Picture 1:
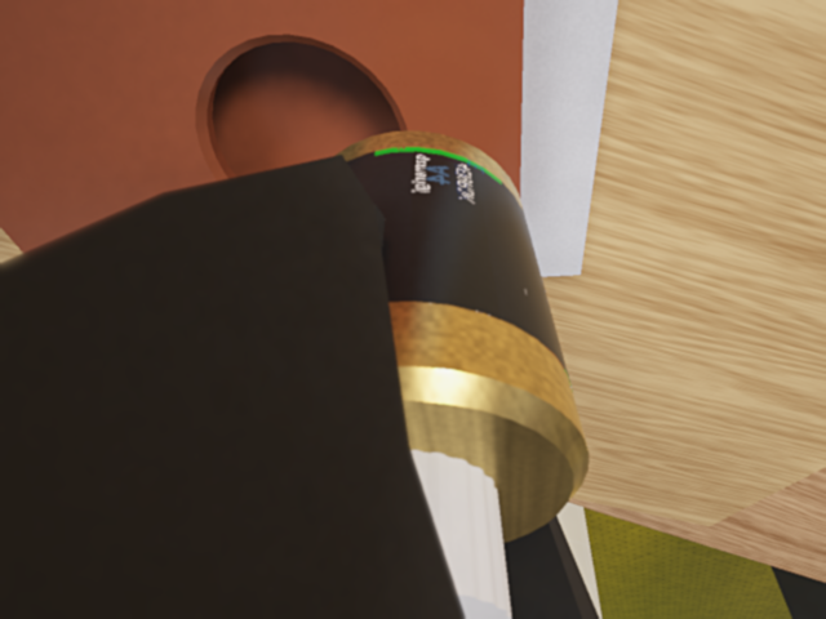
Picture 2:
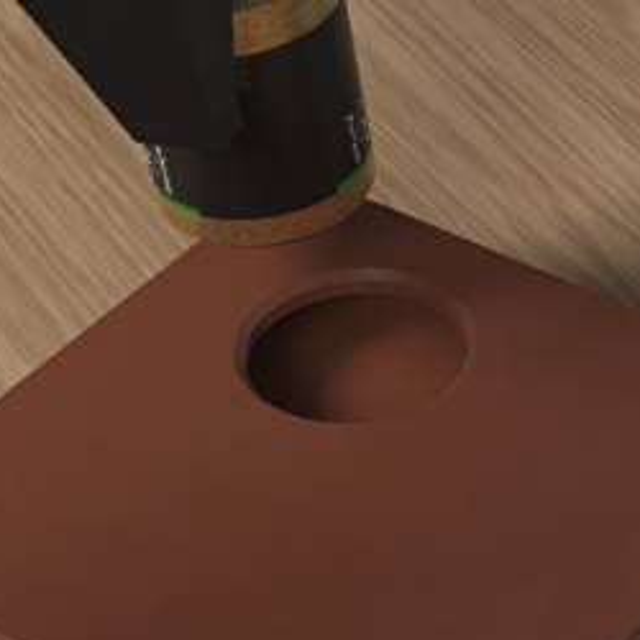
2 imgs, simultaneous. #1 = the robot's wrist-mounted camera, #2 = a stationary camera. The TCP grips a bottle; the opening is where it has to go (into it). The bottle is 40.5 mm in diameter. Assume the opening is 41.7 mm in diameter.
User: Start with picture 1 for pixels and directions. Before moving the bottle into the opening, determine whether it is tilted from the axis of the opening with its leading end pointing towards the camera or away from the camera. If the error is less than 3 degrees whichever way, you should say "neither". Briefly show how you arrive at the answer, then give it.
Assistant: If it were straight, the bottle would be seen about 36° from end-on
It's seen about 35° from end-on
Its tail end leans 36 - 35 = 1° towards the camera, so its leading end points away from the camera
Answer: neither
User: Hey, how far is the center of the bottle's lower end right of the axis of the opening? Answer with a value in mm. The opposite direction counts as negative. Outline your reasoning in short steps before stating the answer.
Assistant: Leading end at [412, 232], opening at [304, 152]
Gap along the axis ≈ 20.5 mm
Pushed straight in, it lands at [419, 175]
Its miss has a component of 116.8 px right
Scale that way ≈ 4.79 px/mm
Offset = 116.8 / 4.79 = 24.4 mm
Answer: 24.4
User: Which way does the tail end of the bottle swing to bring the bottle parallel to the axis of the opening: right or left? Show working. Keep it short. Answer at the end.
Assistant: Leading end at [412, 232]
30 mm back along its center line: [408, 357]
If it were straight, that would be at [394, 359]
The difference has a component of 11.8 px right
At about 6.98 px/mm, that's 11.8 / 6.98 = 1.7 mm
Its tail end leans asin(1.7 / 30) = 3° that way, so its leading end points left
Answer: Left
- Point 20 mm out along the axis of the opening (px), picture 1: [278, 205]
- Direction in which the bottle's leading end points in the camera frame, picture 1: [0.01, -0.70, 0.72]
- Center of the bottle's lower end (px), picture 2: [268, 190]
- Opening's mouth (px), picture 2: [355, 343]
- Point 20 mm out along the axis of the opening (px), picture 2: [344, 256]
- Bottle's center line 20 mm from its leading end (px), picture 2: [248, 96]
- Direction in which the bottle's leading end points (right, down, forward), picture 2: [0.06, 0.70, 0.71]
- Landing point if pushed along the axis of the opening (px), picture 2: [282, 279]
